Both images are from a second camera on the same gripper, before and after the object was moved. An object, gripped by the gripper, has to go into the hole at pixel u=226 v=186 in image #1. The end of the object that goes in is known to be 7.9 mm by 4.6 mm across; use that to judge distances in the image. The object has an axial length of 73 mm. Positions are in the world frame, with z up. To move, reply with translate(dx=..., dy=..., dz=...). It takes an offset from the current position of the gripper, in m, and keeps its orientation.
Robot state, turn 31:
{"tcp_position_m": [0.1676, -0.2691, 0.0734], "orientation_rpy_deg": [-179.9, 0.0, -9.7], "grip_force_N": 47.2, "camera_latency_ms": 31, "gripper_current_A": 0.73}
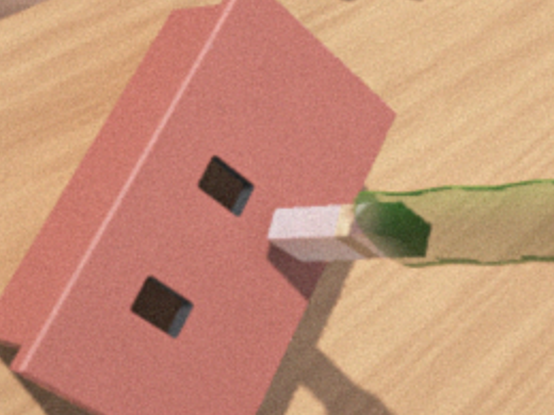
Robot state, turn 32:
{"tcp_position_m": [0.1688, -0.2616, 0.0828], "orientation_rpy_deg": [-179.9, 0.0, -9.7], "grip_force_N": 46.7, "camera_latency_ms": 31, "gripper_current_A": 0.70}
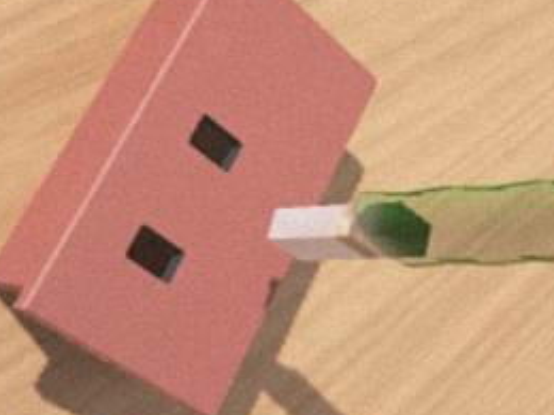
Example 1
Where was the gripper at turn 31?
[0.1676, -0.2691, 0.0734]

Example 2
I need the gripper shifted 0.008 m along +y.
translate(dx=0.0000, dy=0.0080, dz=0.0000)
